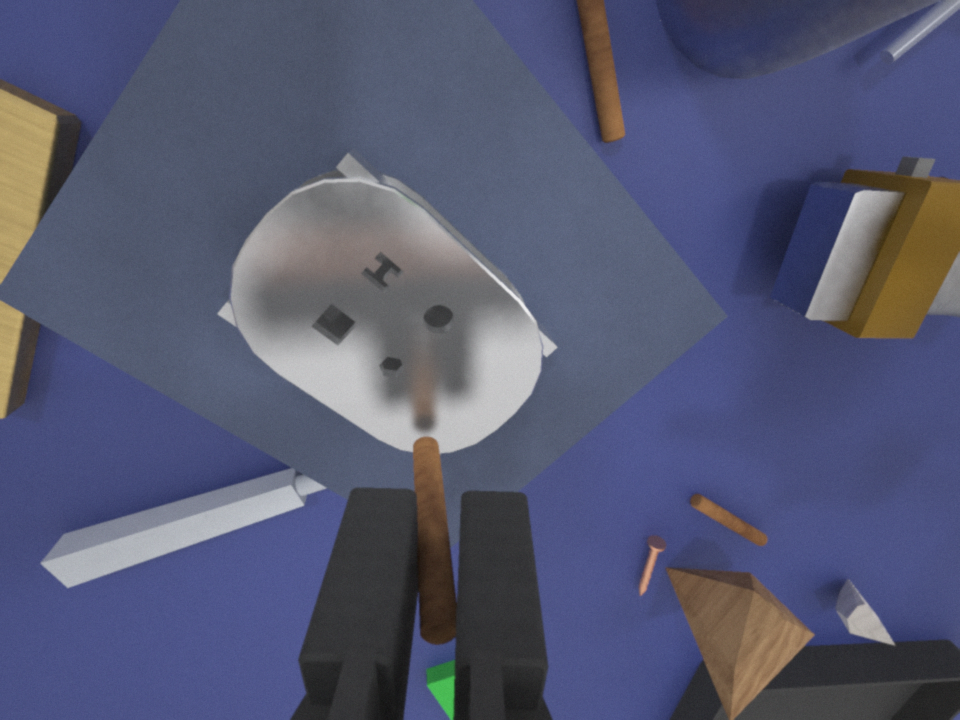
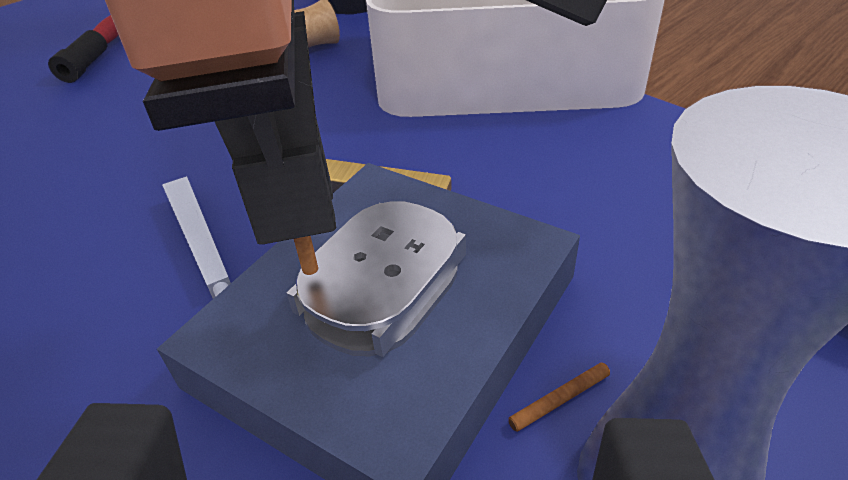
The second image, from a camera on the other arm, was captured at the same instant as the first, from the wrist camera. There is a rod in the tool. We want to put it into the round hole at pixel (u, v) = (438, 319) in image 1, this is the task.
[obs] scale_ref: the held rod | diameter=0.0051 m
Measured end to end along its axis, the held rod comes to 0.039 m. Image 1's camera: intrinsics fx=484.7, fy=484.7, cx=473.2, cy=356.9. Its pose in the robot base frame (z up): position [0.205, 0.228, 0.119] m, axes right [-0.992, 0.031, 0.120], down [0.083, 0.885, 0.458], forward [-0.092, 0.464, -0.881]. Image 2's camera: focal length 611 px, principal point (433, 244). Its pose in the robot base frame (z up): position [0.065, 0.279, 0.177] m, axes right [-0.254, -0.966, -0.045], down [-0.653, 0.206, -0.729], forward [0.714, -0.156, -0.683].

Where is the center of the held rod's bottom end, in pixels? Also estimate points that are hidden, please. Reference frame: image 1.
(425, 445)

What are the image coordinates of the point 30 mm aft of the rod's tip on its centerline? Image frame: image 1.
(435, 573)

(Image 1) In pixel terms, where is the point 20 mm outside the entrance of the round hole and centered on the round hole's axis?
(446, 373)

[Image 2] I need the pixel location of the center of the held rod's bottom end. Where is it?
(310, 270)

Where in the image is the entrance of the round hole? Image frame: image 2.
(392, 270)

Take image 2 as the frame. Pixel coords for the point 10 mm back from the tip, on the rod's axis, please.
(304, 247)

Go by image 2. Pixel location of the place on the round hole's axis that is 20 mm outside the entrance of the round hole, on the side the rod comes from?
(386, 223)

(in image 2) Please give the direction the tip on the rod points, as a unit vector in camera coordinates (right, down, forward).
[0.04, 0.72, 0.69]

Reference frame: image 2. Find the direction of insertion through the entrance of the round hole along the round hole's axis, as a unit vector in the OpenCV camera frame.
[0.04, 0.73, 0.68]

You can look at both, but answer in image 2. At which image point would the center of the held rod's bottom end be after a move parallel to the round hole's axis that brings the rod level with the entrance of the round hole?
(312, 277)

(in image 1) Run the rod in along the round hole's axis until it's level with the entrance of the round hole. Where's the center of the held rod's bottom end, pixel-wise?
(425, 434)

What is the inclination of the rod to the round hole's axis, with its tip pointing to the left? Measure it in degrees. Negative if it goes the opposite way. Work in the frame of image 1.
+1

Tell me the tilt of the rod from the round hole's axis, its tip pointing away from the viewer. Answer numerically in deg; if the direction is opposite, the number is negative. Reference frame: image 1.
0

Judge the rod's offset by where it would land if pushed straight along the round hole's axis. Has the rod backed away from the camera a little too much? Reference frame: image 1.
Yes

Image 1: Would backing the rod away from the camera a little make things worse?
Yes

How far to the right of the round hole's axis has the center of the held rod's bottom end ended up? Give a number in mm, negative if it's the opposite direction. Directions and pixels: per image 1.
-4.5

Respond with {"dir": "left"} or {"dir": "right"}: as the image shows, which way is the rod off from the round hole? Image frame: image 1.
{"dir": "left"}
